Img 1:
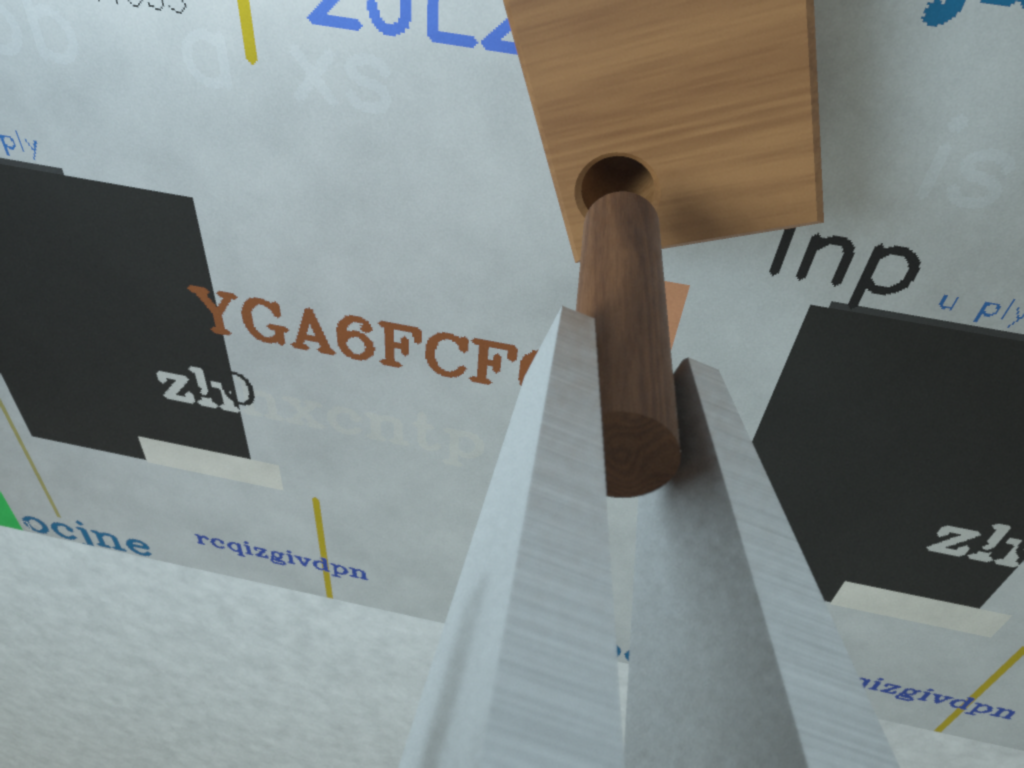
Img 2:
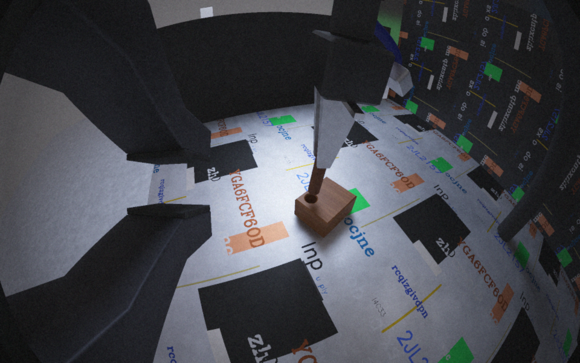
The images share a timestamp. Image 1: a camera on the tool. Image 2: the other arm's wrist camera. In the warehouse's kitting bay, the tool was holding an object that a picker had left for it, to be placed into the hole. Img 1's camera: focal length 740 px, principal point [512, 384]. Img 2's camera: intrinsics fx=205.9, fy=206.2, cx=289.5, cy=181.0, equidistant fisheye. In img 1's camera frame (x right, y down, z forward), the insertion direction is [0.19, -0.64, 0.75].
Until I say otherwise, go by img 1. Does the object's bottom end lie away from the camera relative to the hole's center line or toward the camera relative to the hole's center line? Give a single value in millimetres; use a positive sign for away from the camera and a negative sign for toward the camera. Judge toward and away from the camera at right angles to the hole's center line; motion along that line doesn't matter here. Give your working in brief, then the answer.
Img 1: tip at [621, 227], hole at [617, 193]
Img 2: tip at [313, 190], hole at [311, 198]
Let g be the gap along the axis, d the offset away from img 1's camera, and s the offset to the right in img 1
s ≈ 2.4 mm
In img 1 it looks 7.6 mm out along the axis: 0.44 g + 0.9 d - 0.01 s = 7.6
In img 2 it looks 12.1 mm out along the axis: 0.67 g - 0.41 d - 0.62 s = 12.1
Solving: g = 19.6 mm, d = -1.1 mm
=> -1.1

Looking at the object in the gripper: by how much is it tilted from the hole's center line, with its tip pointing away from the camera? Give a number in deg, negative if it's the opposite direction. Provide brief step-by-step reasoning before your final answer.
If it were straight, the object would be seen about 28° from end-on
It's seen about 25° from end-on
Its rear end leans 28 - 25 = 3° toward the camera, so its tip points away from the camera
=> 3
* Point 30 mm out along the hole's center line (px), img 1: [606, 251]
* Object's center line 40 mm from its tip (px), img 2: [318, 171]
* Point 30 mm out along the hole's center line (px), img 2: [312, 184]
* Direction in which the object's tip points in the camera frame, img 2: [-0.10, 0.69, 0.72]
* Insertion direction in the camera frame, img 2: [-0.02, 0.72, 0.69]
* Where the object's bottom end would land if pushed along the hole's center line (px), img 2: [312, 199]
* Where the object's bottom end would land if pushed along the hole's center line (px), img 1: [627, 191]
